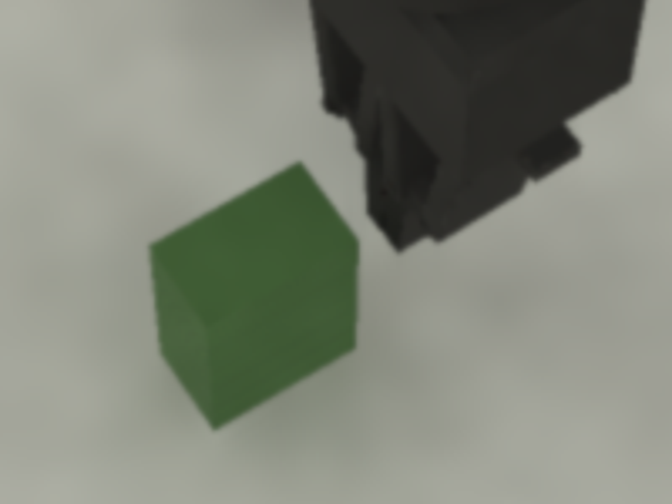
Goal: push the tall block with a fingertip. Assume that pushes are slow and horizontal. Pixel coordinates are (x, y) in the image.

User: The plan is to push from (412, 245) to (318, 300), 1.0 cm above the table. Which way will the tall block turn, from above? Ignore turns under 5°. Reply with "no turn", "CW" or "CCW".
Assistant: no turn
